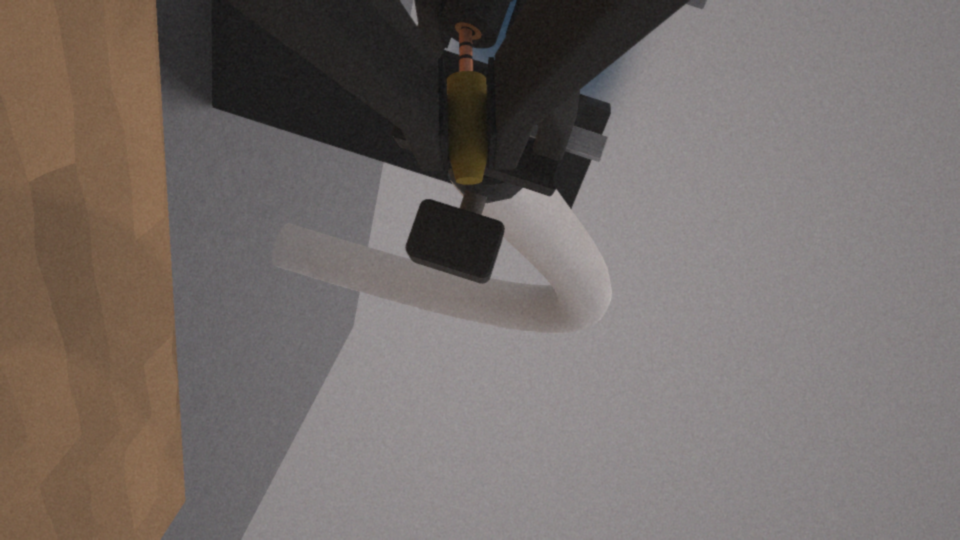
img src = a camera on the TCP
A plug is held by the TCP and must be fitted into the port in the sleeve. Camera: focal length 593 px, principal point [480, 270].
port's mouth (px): [468, 31]
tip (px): [465, 30]
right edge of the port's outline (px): [475, 34]
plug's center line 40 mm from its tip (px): [468, 176]
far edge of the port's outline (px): [466, 34]
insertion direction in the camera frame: [0.32, -0.94, 0.13]
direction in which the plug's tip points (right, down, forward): [-0.03, -0.99, 0.14]
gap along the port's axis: 0.1 cm
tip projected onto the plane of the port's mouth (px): [465, 28]
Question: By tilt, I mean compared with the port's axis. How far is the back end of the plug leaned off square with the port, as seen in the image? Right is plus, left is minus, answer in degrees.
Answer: 19.7°
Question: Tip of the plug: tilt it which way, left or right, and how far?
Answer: 19.7° to the right
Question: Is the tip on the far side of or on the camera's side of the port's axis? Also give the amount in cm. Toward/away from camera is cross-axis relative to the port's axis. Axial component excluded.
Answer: camera's side, 0.1 cm
